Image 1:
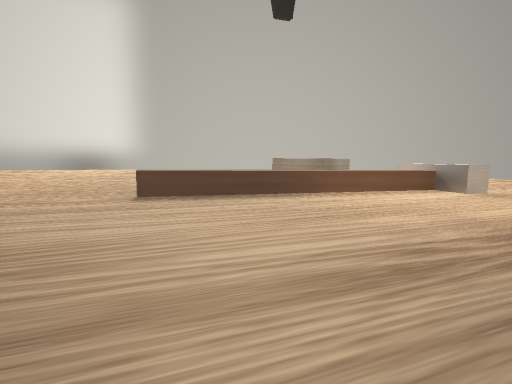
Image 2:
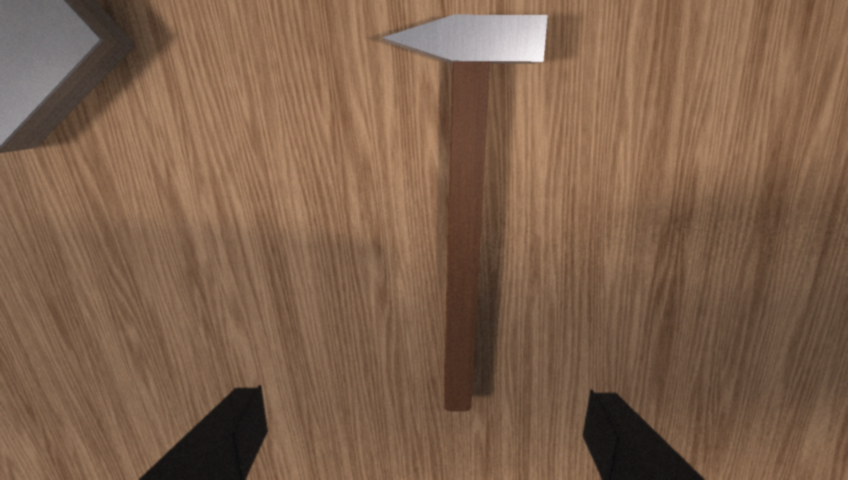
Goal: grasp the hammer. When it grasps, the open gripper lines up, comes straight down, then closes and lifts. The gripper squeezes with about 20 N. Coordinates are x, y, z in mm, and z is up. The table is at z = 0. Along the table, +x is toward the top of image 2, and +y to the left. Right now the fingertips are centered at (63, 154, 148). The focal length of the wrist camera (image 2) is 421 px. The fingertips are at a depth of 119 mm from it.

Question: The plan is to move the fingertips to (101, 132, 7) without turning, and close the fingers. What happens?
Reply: It's held firmly, and lifts cleanly.
